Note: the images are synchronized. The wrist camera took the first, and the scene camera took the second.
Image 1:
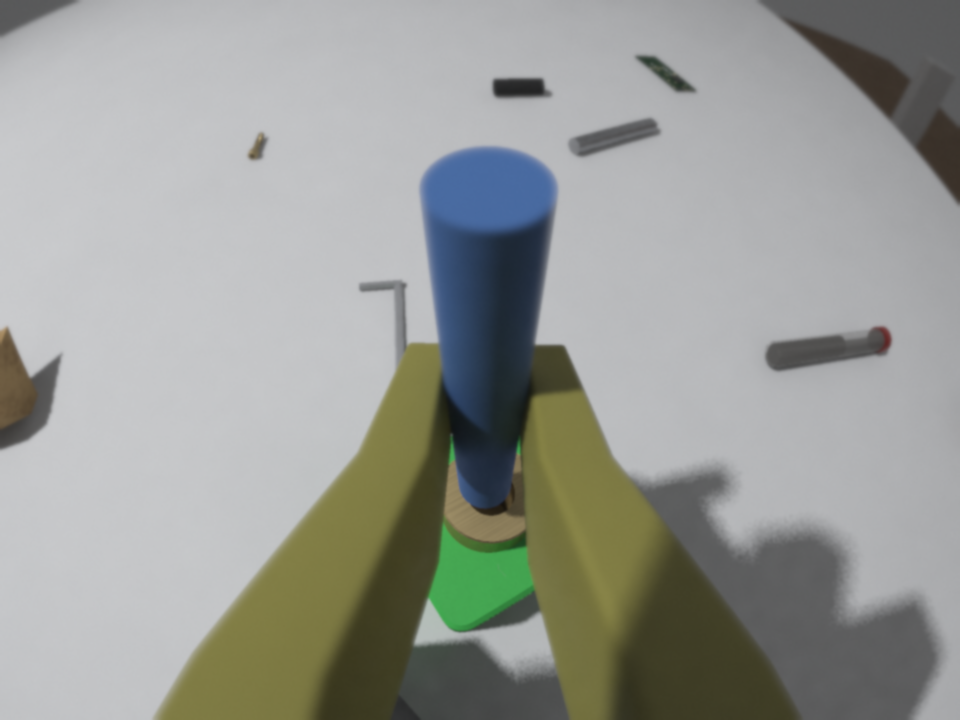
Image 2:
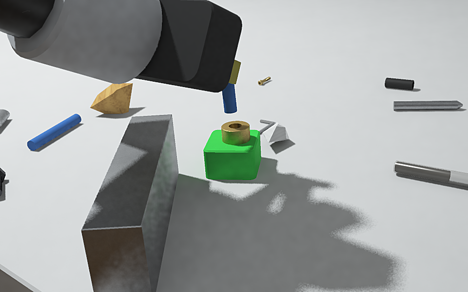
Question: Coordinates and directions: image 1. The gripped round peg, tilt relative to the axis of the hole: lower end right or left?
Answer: right
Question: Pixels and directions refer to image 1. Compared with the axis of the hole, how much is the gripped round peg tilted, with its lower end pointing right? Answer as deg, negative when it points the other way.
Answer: 2
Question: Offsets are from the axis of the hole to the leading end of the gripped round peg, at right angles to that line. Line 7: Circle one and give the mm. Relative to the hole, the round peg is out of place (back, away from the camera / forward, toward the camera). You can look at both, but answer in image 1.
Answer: Forward, toward the camera, 2 mm
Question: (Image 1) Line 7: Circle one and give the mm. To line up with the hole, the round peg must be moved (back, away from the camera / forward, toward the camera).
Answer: Back, away from the camera, 2 mm
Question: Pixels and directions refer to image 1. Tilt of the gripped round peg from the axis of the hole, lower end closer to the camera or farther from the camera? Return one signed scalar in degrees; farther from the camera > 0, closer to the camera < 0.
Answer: 1
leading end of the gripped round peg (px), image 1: [484, 483]
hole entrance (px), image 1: [491, 492]
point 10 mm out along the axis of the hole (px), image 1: [493, 479]
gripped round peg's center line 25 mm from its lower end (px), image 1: [485, 437]
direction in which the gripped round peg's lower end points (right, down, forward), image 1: [0.00, 0.52, 0.86]
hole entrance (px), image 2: [235, 125]
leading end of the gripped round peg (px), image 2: [230, 111]
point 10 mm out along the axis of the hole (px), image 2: [234, 115]
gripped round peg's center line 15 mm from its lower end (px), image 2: [228, 94]
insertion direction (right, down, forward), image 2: [0.06, 0.91, 0.41]
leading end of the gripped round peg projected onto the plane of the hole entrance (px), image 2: [231, 126]
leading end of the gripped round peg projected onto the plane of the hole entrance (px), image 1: [481, 501]
